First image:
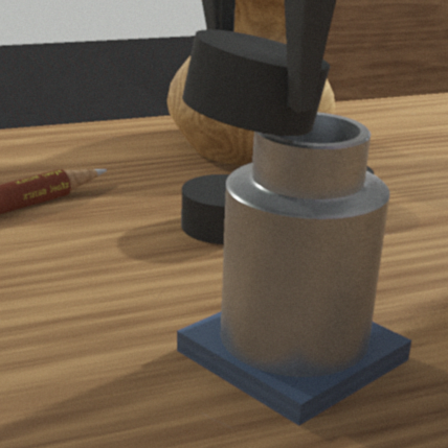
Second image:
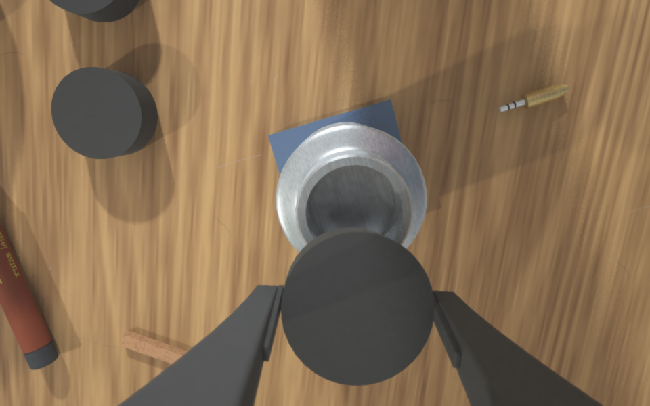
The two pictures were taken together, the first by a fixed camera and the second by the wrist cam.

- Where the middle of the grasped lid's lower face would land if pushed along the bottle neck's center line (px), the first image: [246, 135]
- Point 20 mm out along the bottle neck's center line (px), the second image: [357, 227]

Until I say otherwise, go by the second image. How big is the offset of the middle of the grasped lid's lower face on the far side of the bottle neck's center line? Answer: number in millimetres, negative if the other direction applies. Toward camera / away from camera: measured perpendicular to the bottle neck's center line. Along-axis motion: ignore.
+25.7

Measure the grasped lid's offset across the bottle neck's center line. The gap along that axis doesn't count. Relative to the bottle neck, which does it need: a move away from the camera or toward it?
toward

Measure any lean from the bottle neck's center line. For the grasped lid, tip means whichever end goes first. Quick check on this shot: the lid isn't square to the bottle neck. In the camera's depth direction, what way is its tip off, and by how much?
Away from the camera, 10°
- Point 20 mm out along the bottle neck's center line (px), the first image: [317, 71]
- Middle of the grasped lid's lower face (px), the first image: [247, 112]
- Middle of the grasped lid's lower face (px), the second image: [351, 293]
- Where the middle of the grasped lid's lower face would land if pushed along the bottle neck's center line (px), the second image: [350, 284]
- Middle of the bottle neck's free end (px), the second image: [354, 213]

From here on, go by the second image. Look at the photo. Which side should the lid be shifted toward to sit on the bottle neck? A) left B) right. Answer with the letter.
B

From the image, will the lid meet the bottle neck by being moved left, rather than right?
No

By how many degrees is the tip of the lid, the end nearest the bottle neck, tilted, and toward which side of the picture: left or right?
5° to the left
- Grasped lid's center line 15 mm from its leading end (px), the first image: [258, 68]
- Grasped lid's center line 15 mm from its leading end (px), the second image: [355, 303]
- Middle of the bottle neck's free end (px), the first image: [312, 127]
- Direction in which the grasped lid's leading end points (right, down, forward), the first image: [-0.22, 0.87, 0.45]

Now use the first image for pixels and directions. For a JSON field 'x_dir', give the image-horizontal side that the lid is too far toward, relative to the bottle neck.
left
